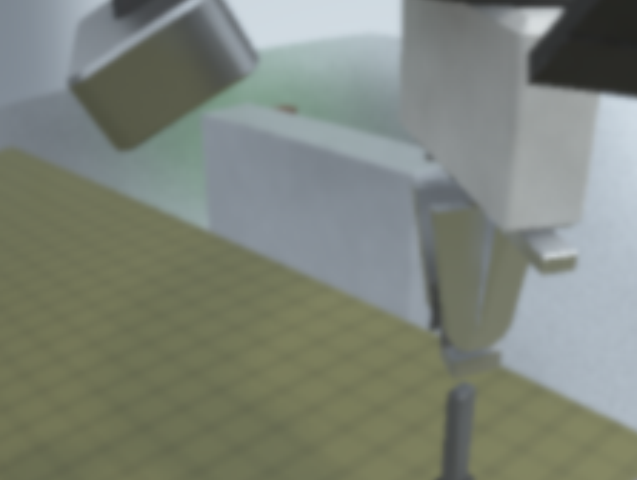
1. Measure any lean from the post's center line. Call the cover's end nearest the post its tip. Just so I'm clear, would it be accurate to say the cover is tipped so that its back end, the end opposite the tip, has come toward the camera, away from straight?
Yes

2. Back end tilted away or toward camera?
toward

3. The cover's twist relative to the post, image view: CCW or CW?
CW

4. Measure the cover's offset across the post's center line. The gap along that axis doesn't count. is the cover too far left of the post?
no

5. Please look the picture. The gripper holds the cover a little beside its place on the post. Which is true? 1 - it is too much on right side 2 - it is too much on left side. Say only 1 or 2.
1

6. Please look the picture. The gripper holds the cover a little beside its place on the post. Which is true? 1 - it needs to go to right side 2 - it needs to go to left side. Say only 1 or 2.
2
